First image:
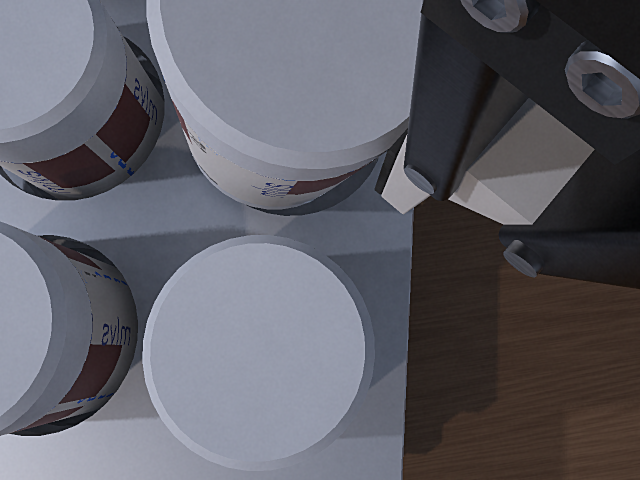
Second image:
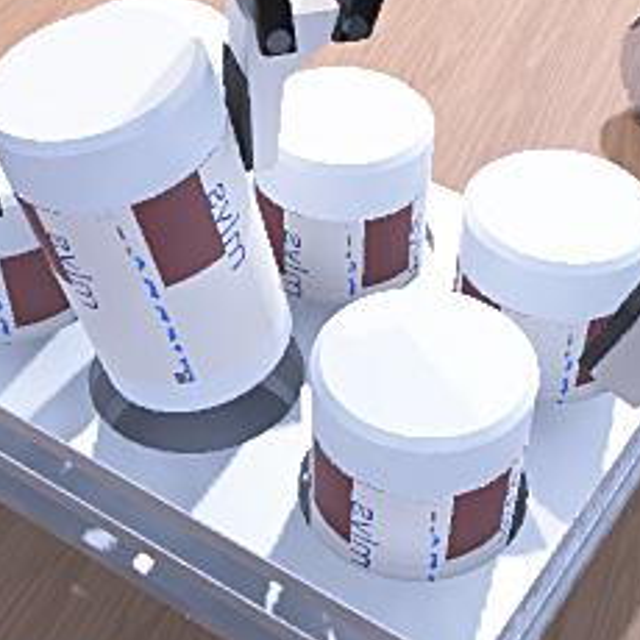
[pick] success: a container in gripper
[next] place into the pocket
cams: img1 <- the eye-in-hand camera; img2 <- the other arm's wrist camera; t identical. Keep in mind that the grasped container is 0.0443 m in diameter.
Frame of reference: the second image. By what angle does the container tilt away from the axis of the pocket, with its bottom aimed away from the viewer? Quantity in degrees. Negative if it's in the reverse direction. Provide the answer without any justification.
1

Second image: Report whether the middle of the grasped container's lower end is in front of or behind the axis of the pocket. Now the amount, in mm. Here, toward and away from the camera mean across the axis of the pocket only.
5 mm behind

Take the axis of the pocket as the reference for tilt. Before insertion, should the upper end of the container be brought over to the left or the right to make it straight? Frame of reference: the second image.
right

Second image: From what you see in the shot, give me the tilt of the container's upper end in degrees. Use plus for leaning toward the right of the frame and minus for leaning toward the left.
-12°
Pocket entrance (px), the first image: (291, 124)
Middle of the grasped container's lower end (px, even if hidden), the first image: (273, 124)
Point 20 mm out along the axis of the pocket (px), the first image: (287, 93)
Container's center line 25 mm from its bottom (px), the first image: (281, 100)
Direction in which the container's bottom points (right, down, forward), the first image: [-0.15, 0.03, 0.99]
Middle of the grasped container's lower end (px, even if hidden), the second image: (200, 342)
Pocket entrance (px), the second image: (197, 371)
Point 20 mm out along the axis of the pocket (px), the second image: (191, 308)
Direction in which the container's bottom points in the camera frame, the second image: [0.15, 0.63, 0.76]
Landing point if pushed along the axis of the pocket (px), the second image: (202, 357)
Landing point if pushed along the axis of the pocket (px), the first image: (274, 131)

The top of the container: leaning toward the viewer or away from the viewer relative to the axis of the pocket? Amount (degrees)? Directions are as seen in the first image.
10° toward

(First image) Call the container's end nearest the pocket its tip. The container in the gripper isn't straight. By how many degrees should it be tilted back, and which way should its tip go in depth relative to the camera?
10°, tip toward the camera

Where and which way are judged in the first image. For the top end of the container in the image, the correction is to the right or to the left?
left

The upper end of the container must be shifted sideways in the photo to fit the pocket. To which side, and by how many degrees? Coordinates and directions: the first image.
Left, 7°
